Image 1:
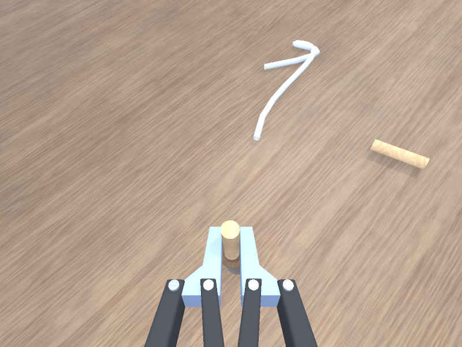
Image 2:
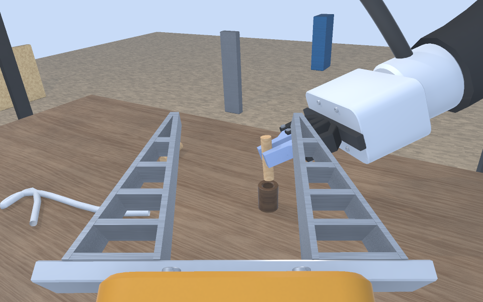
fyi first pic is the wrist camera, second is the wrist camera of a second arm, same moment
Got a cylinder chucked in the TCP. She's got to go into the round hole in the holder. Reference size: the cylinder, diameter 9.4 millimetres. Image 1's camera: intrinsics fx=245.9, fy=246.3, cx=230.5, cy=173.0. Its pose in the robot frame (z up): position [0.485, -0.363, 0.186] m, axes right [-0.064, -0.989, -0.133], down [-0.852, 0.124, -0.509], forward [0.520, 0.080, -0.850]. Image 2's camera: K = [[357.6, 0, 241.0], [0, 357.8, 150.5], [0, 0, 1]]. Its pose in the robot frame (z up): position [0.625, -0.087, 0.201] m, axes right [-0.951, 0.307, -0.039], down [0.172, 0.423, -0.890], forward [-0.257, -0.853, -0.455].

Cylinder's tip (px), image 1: (231, 252)
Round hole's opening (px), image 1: (233, 252)
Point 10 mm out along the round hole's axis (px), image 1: (231, 249)
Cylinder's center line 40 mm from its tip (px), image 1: (230, 229)
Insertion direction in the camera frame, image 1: [0.13, 0.51, 0.85]
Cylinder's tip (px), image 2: (269, 178)
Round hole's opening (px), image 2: (268, 184)
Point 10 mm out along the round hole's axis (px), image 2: (268, 175)
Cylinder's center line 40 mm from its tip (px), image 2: (265, 137)
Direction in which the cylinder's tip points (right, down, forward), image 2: [0.10, 0.93, 0.36]
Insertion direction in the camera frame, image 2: [0.04, 0.89, 0.45]
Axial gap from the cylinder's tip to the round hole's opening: 6 mm
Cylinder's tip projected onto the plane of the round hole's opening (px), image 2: (269, 184)
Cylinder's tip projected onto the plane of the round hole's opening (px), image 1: (233, 254)

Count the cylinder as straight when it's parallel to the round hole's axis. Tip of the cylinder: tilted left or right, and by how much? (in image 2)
Right by 4°

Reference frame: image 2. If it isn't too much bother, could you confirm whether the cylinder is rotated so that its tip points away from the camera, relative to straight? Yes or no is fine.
No

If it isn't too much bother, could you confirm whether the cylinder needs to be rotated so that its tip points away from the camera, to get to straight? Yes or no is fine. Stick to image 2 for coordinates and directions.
Yes

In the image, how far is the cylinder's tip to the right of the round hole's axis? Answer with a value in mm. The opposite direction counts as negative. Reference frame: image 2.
+1

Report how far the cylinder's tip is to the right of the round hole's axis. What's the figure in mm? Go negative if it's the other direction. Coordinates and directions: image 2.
+1
